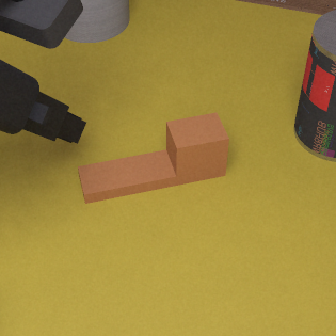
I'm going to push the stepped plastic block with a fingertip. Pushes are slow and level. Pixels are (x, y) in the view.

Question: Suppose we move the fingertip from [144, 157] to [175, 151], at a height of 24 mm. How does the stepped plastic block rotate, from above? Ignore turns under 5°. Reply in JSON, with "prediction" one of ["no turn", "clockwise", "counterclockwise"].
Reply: {"prediction": "no turn"}
